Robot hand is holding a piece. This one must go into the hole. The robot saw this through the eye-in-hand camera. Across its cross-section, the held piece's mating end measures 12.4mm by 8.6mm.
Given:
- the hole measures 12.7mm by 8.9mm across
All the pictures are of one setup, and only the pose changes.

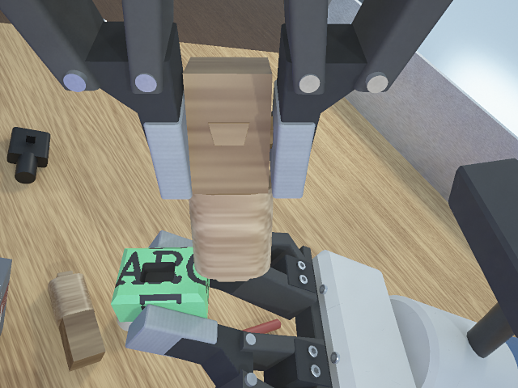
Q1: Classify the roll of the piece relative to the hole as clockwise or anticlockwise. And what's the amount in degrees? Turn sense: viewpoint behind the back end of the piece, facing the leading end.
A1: 0 degrees

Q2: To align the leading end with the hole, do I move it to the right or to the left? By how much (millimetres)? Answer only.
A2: left, 27.3 mm
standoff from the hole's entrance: 1.5 mm

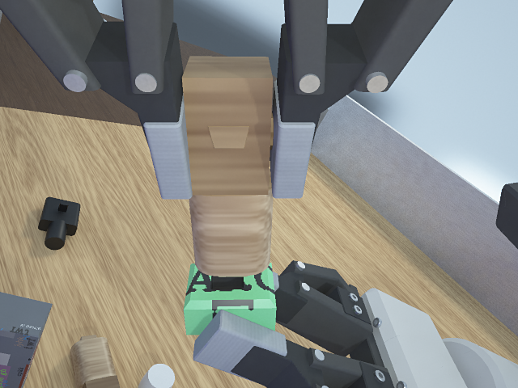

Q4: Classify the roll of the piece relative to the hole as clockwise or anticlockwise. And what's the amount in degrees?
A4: 0 degrees

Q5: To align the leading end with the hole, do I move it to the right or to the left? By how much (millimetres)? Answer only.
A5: left, 2.3 mm
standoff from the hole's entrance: 6.0 mm

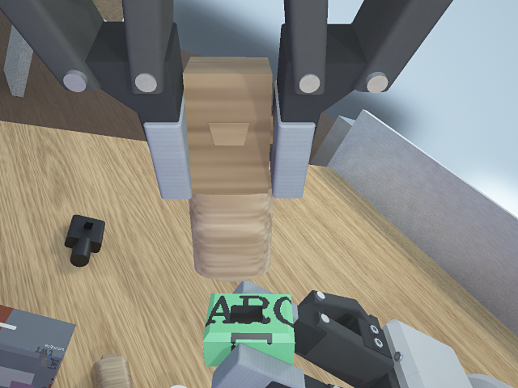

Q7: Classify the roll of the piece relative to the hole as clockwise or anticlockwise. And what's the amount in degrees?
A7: anticlockwise, 3 degrees

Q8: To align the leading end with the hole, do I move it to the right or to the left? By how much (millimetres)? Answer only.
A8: right, 4.7 mm
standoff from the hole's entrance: 17.3 mm

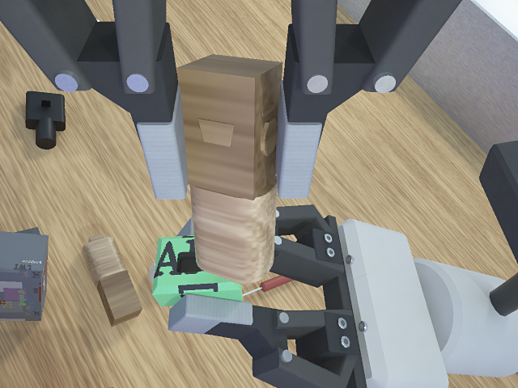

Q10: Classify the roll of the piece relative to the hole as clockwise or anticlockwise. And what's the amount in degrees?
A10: clockwise, 26 degrees

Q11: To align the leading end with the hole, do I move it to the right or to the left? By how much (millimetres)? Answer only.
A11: left, 13.8 mm
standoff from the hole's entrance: 4.3 mm

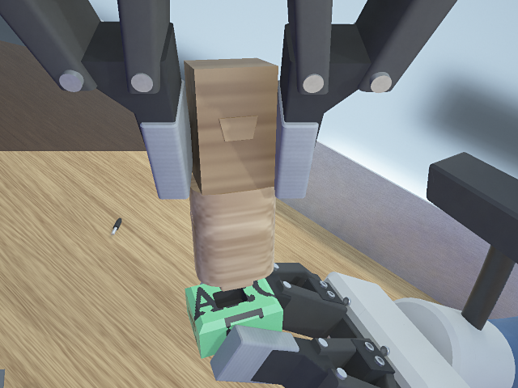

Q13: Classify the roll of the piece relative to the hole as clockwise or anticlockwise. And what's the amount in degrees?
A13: clockwise, 4 degrees

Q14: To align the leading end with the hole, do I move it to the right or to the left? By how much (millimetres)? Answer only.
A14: left, 2.0 mm
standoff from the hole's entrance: 14.7 mm

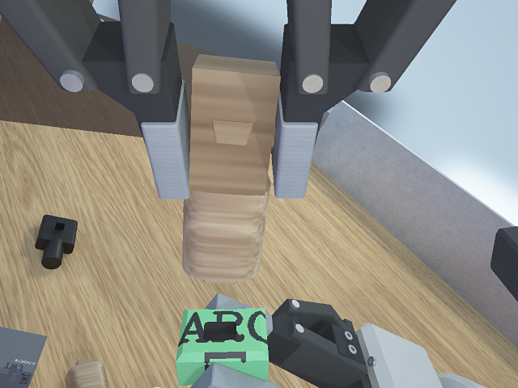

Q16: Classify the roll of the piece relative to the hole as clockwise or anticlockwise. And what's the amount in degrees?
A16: 0 degrees

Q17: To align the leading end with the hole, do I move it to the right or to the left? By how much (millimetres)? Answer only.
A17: left, 1.0 mm
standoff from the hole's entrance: 22.1 mm

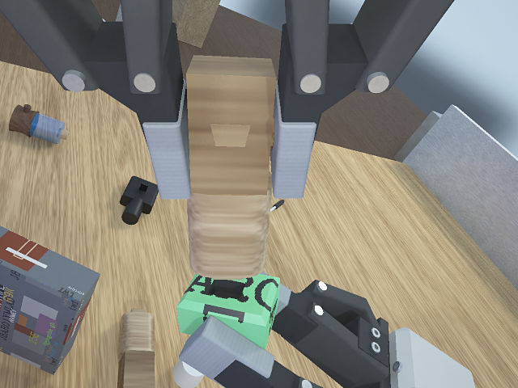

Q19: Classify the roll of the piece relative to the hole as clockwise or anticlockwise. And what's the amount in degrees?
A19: anticlockwise, 16 degrees

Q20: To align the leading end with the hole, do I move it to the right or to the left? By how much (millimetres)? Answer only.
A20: left, 0.6 mm
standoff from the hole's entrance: 6.4 mm

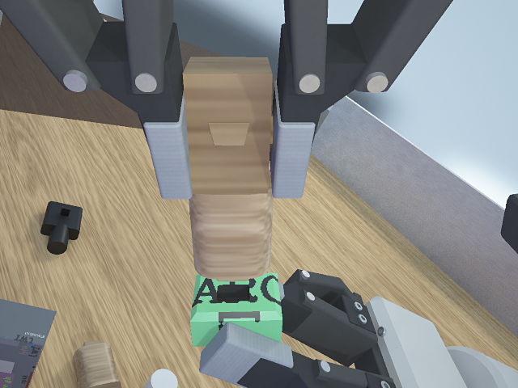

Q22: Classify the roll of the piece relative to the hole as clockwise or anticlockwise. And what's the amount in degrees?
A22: 0 degrees

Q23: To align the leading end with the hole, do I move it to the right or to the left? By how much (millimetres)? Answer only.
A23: 0.0 mm
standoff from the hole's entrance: 9.7 mm
